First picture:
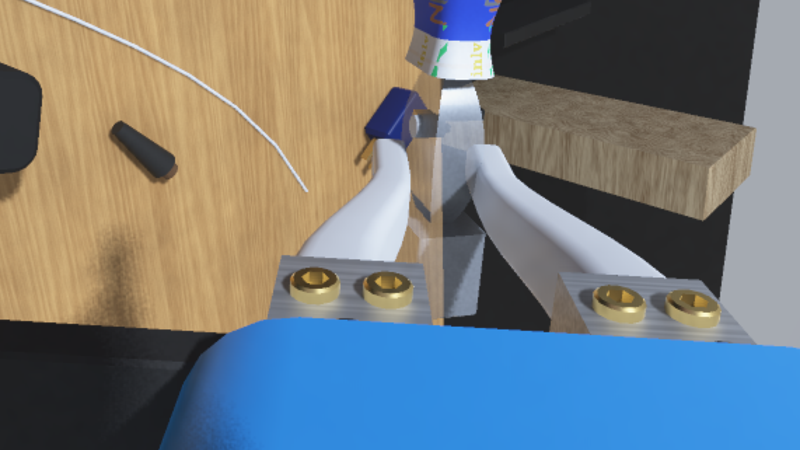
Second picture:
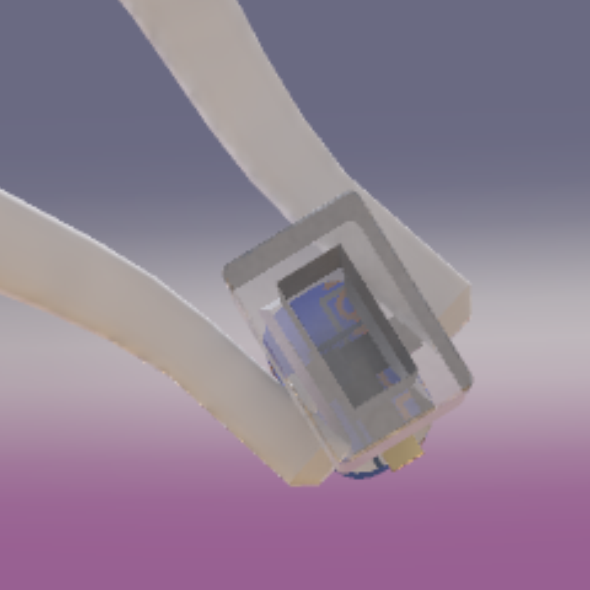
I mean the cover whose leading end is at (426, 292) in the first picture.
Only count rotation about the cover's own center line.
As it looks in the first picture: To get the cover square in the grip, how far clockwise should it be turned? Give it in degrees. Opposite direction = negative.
16
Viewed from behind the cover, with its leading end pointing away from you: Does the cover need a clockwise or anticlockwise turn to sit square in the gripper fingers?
clockwise
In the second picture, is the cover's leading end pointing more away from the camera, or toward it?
toward
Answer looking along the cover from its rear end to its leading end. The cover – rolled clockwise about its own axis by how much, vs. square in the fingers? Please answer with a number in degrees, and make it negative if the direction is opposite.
-16
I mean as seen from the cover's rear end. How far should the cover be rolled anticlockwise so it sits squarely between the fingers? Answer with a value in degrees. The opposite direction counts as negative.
-16
